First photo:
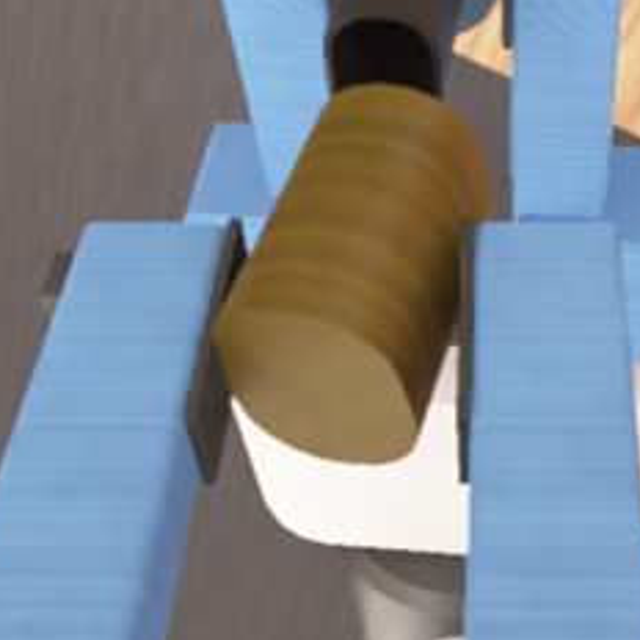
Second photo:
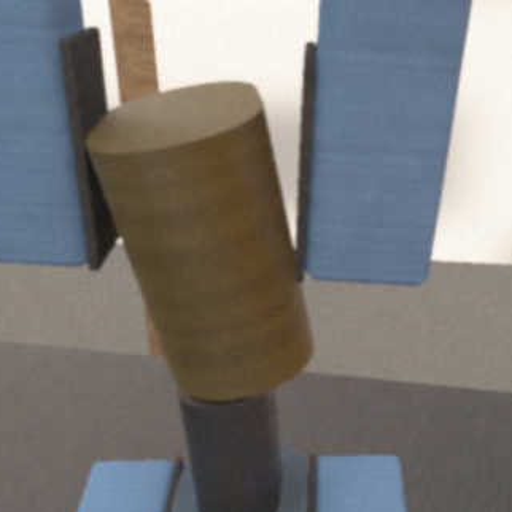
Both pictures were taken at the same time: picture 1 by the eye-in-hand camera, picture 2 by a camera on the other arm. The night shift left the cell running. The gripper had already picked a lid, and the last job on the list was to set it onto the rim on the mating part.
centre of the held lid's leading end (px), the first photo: [407, 166]
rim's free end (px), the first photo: [383, 77]
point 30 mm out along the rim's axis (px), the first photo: [323, 317]
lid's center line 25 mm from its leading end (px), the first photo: [321, 378]
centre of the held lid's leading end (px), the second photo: [241, 345]
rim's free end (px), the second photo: [226, 370]
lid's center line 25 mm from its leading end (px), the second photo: [179, 129]
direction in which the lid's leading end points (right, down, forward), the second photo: [0.17, 0.79, 0.59]
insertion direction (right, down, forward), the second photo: [0.03, 0.82, 0.57]
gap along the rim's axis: 6.9 mm
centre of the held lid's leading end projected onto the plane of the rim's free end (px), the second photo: [246, 393]
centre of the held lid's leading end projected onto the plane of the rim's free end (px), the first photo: [417, 118]

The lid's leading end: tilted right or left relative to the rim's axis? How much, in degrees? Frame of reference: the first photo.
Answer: right, 7°

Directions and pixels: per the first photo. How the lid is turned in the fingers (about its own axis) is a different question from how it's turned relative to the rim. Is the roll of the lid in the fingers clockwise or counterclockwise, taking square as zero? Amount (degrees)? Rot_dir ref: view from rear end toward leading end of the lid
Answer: counterclockwise, 10°

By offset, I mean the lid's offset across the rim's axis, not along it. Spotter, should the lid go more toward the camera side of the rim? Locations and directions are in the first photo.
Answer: Yes

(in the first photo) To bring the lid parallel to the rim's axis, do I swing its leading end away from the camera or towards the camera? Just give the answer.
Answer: away

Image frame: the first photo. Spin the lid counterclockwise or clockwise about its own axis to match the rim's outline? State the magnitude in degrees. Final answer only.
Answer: clockwise, 10°

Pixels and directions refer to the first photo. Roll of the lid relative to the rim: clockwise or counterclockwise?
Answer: counterclockwise

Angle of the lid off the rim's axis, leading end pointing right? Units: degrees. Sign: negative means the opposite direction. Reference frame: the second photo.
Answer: +8
